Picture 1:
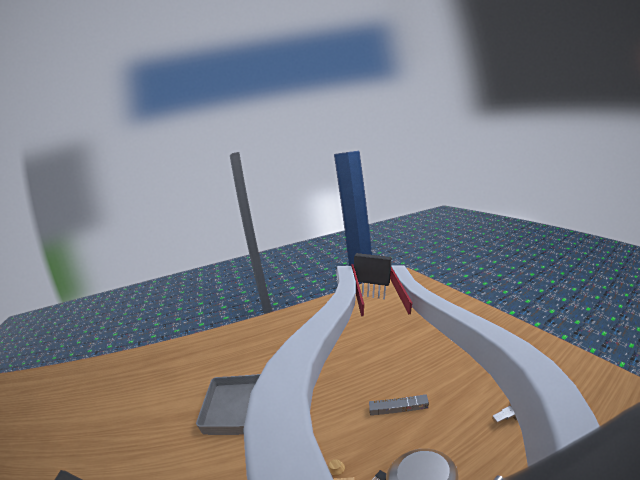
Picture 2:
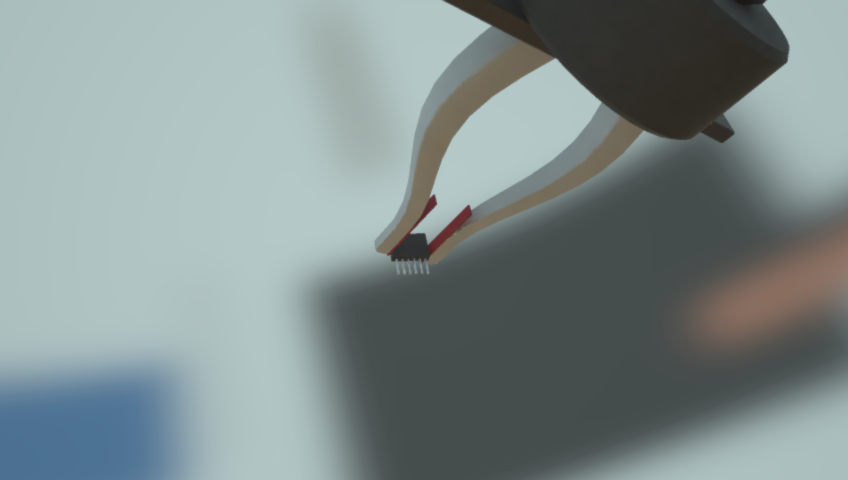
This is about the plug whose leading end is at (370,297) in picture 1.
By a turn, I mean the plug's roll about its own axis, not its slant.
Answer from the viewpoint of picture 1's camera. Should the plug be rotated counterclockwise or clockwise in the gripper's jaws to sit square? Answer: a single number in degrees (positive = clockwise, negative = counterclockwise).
-21
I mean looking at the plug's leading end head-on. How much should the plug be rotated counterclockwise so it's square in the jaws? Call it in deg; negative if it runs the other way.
-21
